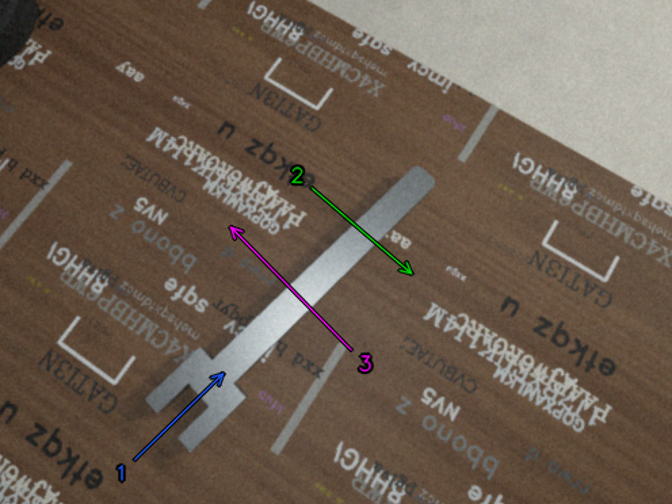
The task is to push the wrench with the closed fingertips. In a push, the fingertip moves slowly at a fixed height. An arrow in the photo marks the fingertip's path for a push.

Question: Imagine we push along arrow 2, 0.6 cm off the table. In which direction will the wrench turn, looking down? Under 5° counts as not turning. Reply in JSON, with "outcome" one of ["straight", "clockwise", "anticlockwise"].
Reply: {"outcome": "clockwise"}
